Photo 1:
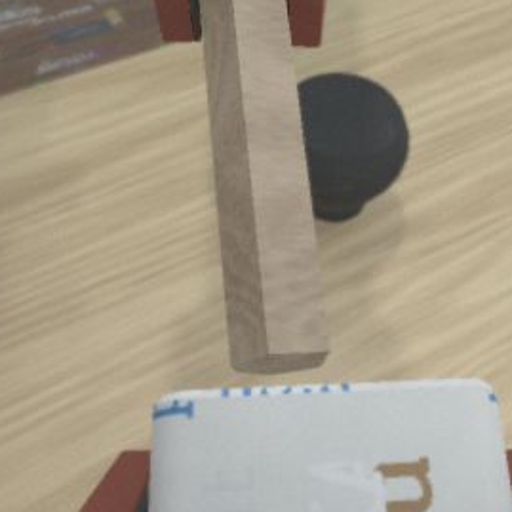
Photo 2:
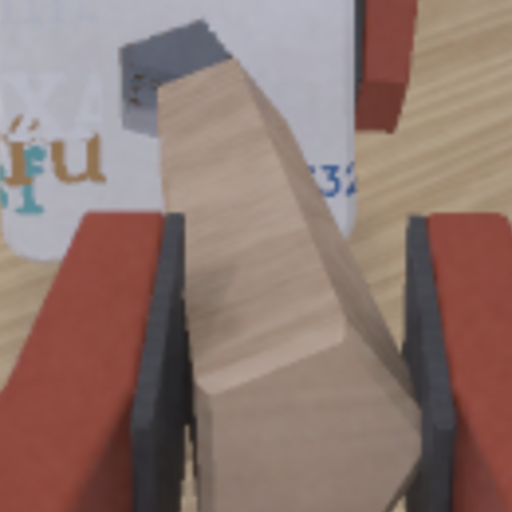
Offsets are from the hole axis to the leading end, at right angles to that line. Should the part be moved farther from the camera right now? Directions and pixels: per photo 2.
No
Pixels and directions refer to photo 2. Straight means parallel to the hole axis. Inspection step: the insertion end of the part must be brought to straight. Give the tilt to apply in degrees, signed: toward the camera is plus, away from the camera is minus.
7°
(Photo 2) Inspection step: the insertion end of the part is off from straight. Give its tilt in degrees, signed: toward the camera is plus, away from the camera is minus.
-7°
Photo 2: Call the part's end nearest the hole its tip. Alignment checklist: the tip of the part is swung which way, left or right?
left
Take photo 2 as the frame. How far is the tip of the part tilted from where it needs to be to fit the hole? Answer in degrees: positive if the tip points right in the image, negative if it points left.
-4°
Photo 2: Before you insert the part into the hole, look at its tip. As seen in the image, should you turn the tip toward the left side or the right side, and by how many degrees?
The right side, 4 degrees
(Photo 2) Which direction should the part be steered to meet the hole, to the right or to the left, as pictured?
It should be steered to the left.
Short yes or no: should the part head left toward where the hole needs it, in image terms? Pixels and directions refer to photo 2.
Yes
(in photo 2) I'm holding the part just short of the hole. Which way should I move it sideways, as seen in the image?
Left.
